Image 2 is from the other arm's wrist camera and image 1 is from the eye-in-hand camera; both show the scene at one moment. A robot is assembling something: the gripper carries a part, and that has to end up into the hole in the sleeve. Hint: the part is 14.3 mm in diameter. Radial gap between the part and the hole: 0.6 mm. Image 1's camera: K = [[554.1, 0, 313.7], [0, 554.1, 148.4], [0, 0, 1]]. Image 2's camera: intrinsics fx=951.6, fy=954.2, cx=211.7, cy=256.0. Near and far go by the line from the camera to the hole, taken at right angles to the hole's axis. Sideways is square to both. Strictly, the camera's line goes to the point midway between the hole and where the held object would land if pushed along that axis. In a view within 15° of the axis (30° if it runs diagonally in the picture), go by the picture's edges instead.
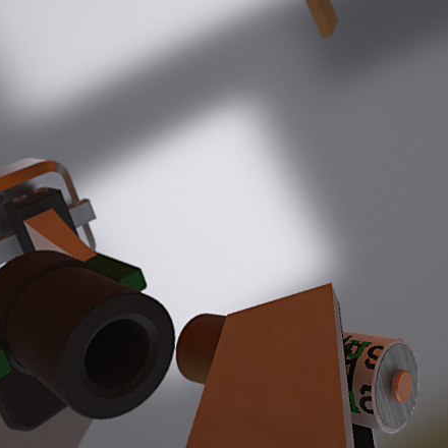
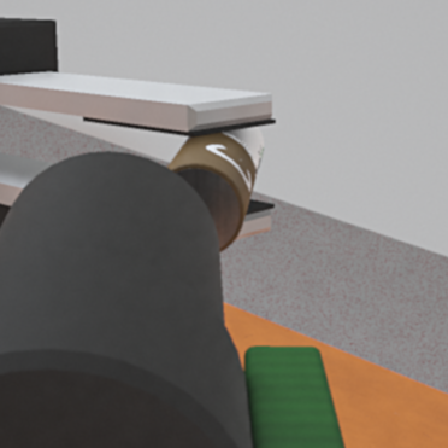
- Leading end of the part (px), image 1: (201, 346)
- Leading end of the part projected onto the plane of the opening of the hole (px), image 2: (196, 256)
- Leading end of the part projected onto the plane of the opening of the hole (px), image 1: (162, 327)
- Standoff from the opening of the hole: 16 mm
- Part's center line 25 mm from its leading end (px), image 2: (213, 173)

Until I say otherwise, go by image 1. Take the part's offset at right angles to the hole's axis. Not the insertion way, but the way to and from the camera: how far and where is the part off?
6 mm too far from the camera

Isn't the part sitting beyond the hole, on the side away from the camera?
Yes
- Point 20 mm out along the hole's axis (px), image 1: (167, 384)
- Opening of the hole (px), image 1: (121, 355)

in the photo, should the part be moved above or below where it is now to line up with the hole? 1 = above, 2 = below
2

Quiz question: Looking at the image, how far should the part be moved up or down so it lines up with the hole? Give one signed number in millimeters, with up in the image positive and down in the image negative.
-9 mm
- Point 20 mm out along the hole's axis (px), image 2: (121, 202)
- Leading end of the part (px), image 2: (195, 212)
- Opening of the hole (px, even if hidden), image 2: (111, 255)

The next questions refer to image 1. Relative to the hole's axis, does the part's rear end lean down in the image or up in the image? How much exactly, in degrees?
9° up

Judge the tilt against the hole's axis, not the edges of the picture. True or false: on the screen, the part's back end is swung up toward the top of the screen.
True
